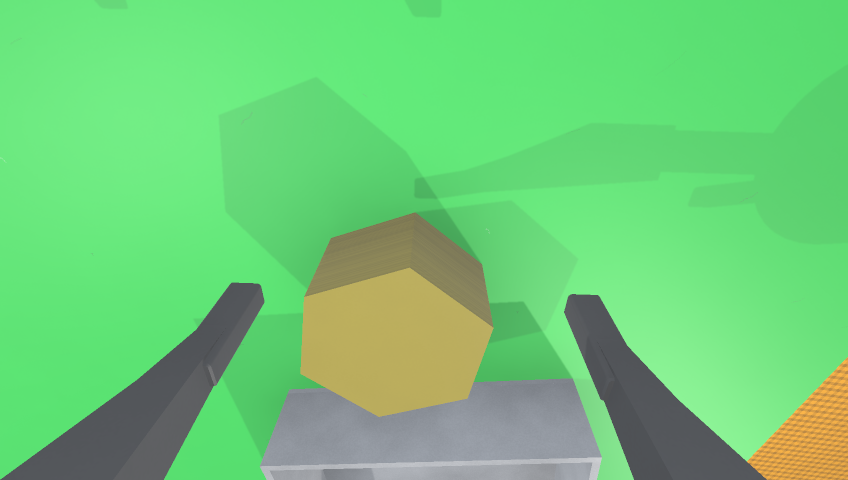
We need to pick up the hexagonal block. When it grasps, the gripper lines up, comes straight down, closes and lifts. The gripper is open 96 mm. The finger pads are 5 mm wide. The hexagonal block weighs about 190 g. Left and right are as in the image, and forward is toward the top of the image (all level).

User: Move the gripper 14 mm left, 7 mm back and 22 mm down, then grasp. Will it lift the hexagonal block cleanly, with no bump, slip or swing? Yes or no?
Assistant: No

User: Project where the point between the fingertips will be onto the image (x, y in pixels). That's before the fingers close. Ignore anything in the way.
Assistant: [380, 274]

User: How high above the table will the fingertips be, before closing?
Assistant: 41 mm
